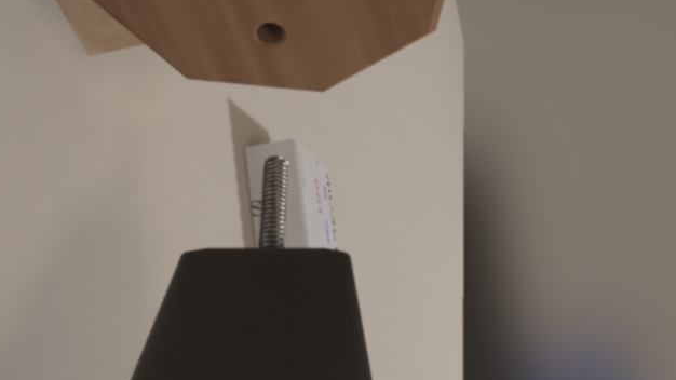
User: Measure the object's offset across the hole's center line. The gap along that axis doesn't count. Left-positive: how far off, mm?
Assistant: -1 mm
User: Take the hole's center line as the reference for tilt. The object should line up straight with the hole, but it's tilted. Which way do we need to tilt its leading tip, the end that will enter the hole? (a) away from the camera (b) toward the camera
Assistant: b
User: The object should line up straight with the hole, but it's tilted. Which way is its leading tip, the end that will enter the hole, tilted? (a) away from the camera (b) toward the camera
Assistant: a
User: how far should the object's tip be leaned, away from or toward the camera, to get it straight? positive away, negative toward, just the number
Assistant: -2°
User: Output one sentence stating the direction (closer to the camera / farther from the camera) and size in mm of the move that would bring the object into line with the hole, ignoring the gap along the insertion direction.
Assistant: Move it 11 mm closer to the camera.
